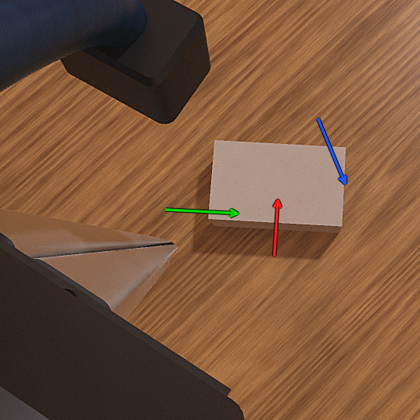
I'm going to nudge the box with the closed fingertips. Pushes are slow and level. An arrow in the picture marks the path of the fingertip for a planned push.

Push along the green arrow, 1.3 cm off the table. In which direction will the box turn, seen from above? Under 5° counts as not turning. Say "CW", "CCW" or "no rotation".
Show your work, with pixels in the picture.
The push goes from (165, 209) to (237, 213).
In the picture, it goes mostly right.
The center of mass is at (278, 187).
The push's line passes below the center of mass.
Pushing right, below the center of mass, turns it counterclockwise.
Answer: CCW
